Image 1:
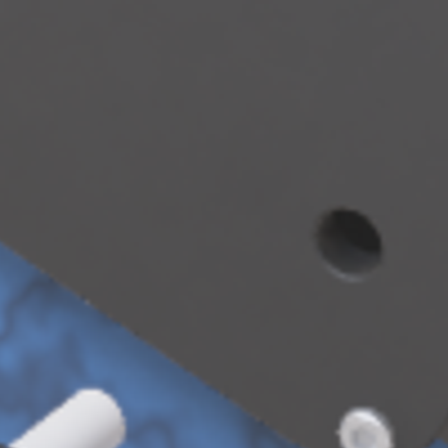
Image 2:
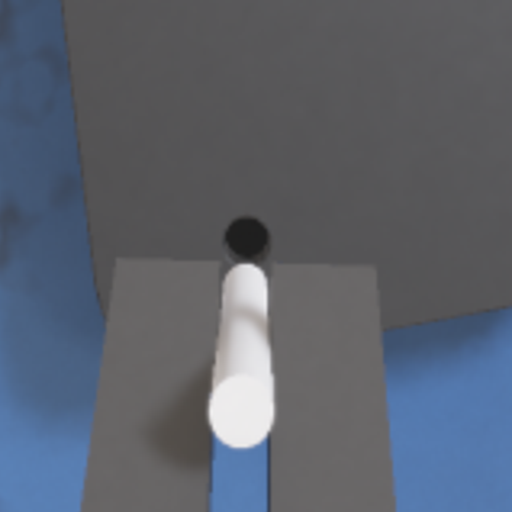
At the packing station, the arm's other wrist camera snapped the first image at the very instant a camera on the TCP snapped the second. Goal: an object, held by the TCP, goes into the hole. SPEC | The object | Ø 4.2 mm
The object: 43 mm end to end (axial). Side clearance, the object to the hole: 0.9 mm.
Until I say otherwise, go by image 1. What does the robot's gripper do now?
Tilt the object's tail end 2.8° right, pivoting on its tip. Move the object 3.6 mm right and 2.0 mm down in the image. Then slide it straight in.
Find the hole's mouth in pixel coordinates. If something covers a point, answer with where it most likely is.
(348, 243)
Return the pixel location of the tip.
(97, 420)
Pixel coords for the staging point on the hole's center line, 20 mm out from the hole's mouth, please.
(263, 335)
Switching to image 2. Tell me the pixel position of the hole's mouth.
(246, 242)
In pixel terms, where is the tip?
(245, 287)
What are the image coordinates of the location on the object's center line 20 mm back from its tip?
(243, 333)
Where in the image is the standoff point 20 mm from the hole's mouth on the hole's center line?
(246, 280)
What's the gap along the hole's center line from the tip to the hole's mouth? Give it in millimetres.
41.5 mm
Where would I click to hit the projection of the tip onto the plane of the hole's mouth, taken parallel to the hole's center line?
(246, 207)
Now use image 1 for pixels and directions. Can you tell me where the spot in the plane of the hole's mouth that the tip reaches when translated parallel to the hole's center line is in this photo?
(308, 212)
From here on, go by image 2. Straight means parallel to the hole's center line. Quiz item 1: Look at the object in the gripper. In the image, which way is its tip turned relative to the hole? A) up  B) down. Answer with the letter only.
B
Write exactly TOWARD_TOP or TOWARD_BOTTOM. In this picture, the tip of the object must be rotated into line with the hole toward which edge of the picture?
TOWARD_TOP
